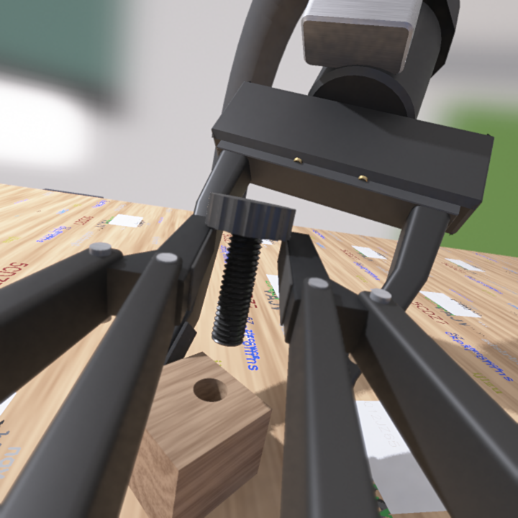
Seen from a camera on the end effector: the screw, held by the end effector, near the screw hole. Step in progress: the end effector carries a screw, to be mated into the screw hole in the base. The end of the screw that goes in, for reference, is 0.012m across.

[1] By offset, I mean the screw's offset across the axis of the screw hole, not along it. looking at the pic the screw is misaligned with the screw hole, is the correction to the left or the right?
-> to the left
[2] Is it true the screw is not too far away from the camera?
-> No
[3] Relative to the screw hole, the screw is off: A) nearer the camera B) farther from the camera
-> B
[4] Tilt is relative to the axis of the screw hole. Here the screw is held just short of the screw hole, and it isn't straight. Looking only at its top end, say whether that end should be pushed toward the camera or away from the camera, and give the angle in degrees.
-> Toward the camera, 6°
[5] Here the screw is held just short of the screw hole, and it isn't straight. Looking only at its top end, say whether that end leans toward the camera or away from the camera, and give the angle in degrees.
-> Away from the camera, 6°
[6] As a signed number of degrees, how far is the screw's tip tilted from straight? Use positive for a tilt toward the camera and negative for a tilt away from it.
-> +6°
